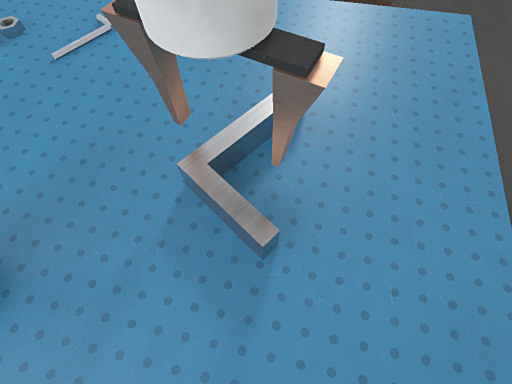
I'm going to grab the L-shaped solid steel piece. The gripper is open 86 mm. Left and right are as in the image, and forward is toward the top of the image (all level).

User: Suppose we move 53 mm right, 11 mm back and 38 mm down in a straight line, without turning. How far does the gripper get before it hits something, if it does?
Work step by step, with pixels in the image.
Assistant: Path of the gripper's tip: (229, 138) to (290, 173)
Height above the table: 53 mm to 15 mm
After 32 mm, a finger hits the L-shaped solid steel piece at (210, 141).
Answer: About 32 mm
